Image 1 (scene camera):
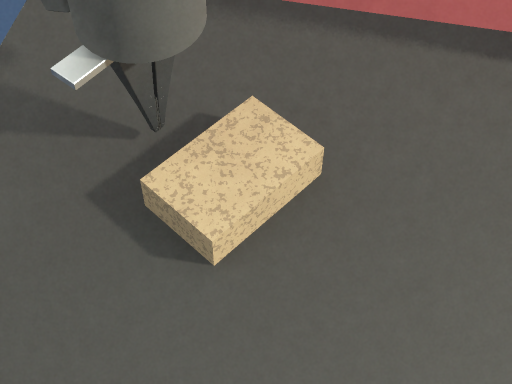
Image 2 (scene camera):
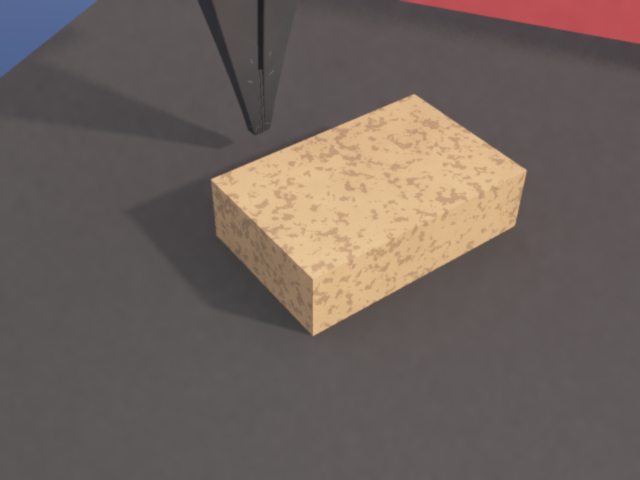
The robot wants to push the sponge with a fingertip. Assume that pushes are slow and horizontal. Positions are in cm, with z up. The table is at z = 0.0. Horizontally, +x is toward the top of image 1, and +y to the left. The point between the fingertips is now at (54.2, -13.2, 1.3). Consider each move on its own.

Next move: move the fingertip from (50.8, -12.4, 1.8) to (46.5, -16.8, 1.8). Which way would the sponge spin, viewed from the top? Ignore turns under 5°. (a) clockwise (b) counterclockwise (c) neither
b

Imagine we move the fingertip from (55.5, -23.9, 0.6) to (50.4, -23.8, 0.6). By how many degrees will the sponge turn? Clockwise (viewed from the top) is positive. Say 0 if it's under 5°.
21

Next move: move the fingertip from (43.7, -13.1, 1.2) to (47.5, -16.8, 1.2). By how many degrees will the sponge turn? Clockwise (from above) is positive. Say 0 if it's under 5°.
0

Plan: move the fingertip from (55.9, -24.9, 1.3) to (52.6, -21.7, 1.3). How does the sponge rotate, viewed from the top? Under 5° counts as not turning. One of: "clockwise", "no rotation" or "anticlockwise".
no rotation
